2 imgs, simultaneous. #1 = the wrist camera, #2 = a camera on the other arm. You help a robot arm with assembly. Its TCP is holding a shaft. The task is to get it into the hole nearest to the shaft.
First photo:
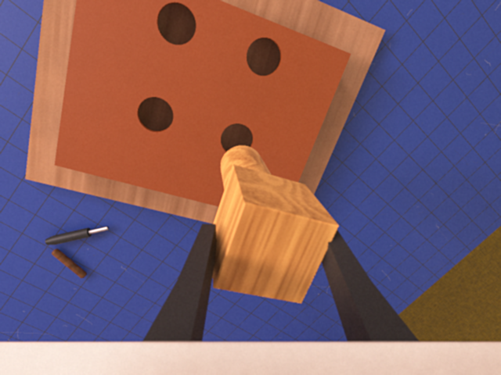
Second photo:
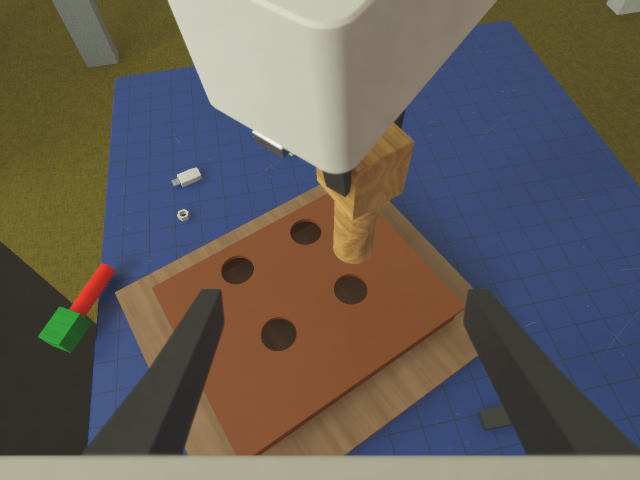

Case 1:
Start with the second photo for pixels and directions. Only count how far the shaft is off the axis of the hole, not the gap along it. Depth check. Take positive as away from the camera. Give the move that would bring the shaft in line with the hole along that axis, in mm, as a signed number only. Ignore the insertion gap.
+2.8
